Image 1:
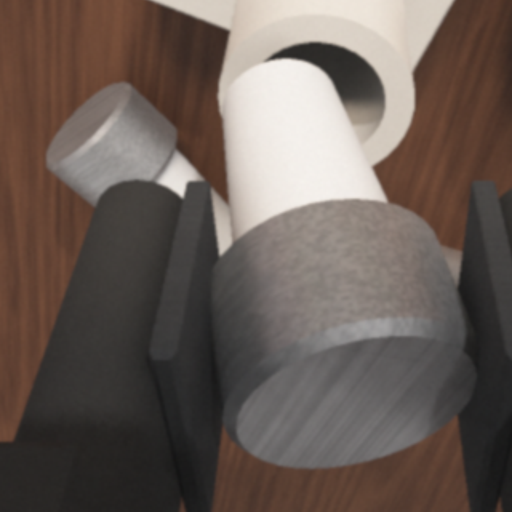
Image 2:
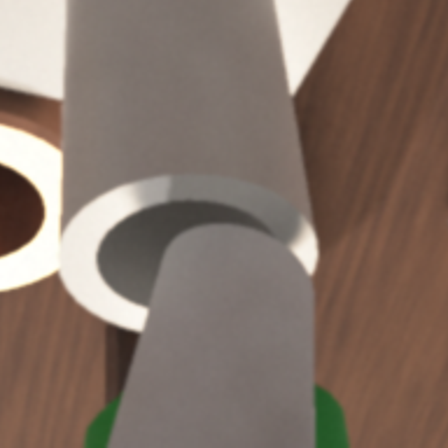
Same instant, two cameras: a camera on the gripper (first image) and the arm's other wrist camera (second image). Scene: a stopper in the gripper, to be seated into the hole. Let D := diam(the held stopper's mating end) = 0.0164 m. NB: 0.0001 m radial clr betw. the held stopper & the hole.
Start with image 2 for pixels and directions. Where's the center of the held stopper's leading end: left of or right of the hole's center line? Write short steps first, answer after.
Tip at (236, 280), hole at (187, 258)
Gap along the axis ≈ 1.8 mm
Pushed straight in, it lands at (234, 260)
Its miss has a component of 47.3 px right
Scale that way ≈ 11.02 px/mm
Offset = 47.3 / 11.02 = 4.3 mm
=> Right
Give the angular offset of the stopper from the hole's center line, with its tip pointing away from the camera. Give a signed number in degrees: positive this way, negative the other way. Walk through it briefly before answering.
If it were straight, the stopper would be seen about 58° from end-on
It's seen about 52° from end-on
Its back end leans 58 - 52 = 6° towards the camera, so its tip points away from the camera
=> 6
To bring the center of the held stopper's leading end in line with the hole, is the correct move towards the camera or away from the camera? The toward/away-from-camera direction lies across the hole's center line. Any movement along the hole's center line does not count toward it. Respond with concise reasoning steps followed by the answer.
Image 2: tip at (236, 280), hole at (187, 258)
Image 1: tip at (279, 106), hole at (316, 103)
Let g be the gap along the axis, d the offset away from image 2's camera, and s the offset to the right in image 2
s ≈ 4.3 mm
In image 2 it looks 1.9 mm out along the axis: 0.84 g + 0.54 d - 0.01 s = 1.9
In image 1 it looks 0.6 mm out along the axis: 0.55 g - 0.83 d + 0.04 s = 0.6
Solving: g = 1.9 mm, d = 0.7 mm
=> Towards
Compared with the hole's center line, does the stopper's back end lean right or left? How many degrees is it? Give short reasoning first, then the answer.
Tip at (236, 280)
10 mm back along its center line: (221, 388)
If it were straight, that would be at (249, 398)
The difference has a component of 26.4 px left
At about 12.2 px/mm, that's 26.4 / 12.2 = 2.2 mm
Its back end leans asin(2.2 / 10) = 13° that way, so its tip points right
=> Left, 13°
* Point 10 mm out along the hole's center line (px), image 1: (314, 153)
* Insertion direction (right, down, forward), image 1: [0.00, -0.64, 0.76]
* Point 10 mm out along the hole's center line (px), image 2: (194, 373)
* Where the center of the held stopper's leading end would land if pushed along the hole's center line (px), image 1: (280, 98)
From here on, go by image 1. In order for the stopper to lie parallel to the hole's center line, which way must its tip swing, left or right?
Right
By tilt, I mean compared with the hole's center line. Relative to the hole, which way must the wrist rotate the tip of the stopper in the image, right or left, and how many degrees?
Right, 13 degrees
